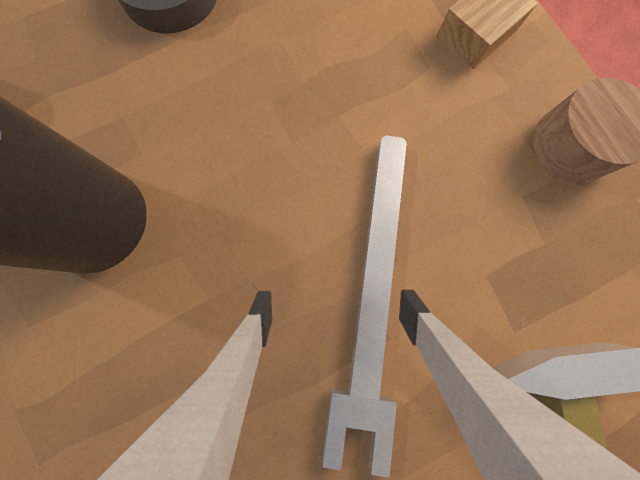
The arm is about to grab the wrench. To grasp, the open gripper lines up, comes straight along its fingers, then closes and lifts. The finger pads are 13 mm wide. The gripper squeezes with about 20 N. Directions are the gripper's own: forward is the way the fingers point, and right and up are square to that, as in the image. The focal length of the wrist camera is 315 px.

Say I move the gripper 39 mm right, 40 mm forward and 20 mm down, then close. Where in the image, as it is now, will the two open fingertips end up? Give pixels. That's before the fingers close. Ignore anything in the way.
(347, 304) and (444, 303)

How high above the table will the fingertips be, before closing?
7 mm

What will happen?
It's held firmly, and lifts cleanly.
